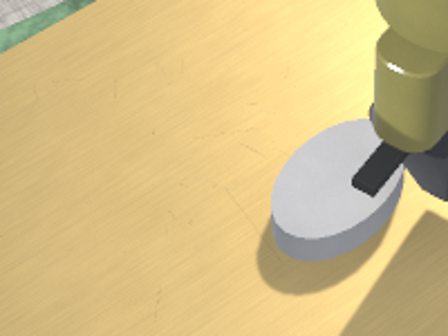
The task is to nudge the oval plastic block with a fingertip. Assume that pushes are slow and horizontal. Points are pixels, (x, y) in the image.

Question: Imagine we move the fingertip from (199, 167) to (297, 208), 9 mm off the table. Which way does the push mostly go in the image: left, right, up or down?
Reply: right

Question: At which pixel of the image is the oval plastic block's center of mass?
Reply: (338, 188)

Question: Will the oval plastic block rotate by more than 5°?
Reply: Yes.
